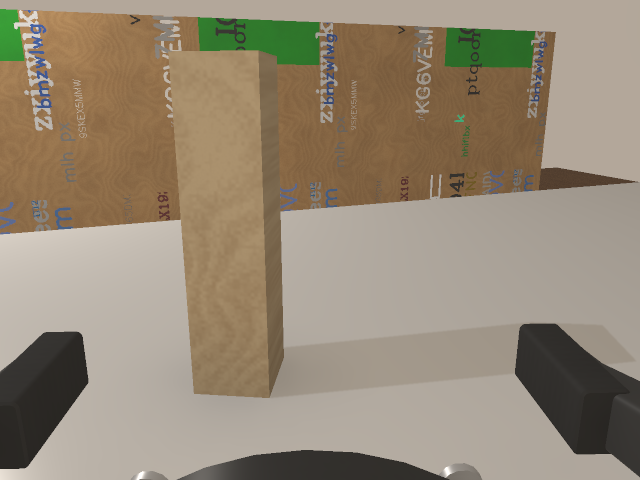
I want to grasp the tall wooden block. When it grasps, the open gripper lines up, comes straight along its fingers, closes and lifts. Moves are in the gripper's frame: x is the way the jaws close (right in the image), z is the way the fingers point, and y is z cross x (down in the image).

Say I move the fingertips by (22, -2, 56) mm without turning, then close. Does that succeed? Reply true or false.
false

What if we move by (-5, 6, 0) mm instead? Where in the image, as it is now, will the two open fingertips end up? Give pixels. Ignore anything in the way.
(68, 379) and (494, 371)

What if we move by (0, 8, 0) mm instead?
(90, 387) and (513, 378)

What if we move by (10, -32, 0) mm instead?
(113, 232) and (570, 226)

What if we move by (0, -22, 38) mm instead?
(125, 231) and (476, 227)

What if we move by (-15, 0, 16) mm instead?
(52, 331) and (441, 324)

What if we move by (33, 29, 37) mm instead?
(240, 382) and (561, 375)

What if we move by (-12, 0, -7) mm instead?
(20, 374) and (477, 365)
